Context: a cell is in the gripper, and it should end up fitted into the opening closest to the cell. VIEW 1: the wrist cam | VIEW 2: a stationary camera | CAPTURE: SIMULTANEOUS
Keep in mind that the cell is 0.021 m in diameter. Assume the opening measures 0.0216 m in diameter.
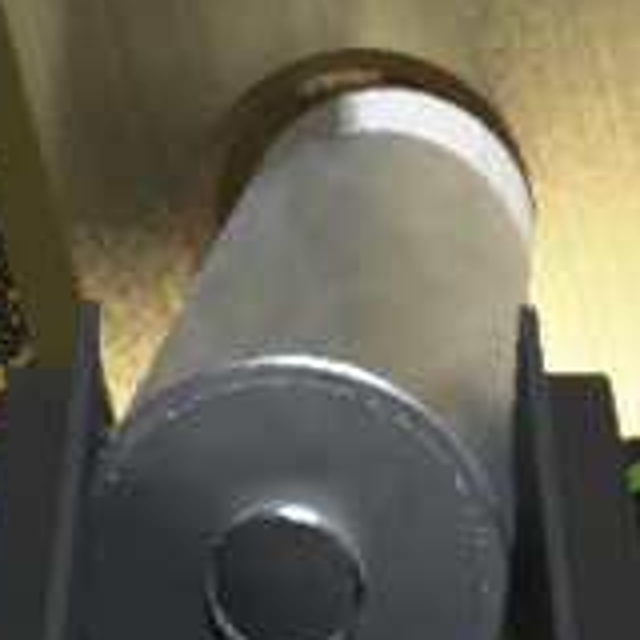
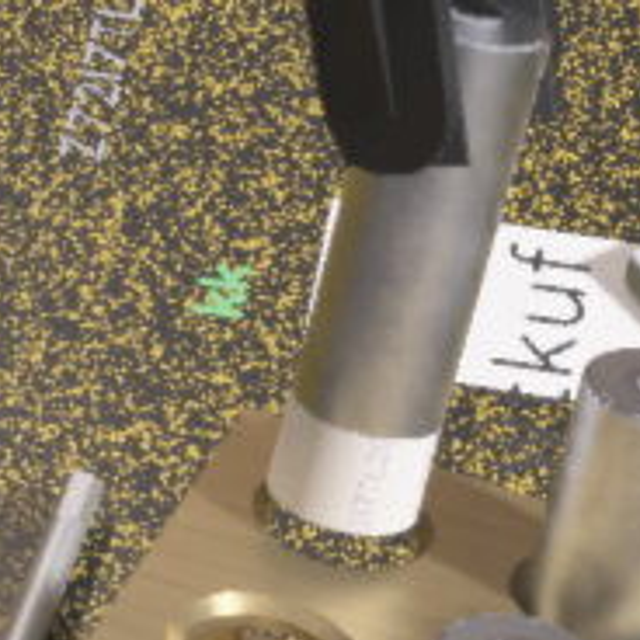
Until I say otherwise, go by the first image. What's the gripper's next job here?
Tilt the cell's rear end 6.0° to the right, pivoting on its tip. Move the cell 1.9 mm to the left. Then push it straight in.
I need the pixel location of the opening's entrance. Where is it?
(360, 220)
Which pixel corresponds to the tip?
(388, 231)
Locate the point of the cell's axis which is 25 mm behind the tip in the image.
(361, 323)
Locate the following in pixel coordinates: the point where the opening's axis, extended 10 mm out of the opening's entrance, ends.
(364, 251)
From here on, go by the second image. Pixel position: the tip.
(341, 500)
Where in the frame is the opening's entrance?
(342, 518)
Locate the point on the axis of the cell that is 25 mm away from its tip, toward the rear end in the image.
(386, 335)
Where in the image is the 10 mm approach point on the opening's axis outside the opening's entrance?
(357, 456)
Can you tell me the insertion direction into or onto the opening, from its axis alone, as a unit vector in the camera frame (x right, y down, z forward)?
[-0.12, 0.79, 0.60]
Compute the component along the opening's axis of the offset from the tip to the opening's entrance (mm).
3.8
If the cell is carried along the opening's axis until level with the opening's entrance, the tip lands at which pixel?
(335, 523)
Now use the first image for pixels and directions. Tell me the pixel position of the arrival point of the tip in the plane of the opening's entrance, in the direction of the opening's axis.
(386, 220)
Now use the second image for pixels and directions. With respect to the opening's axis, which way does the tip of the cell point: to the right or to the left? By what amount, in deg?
1.8° left
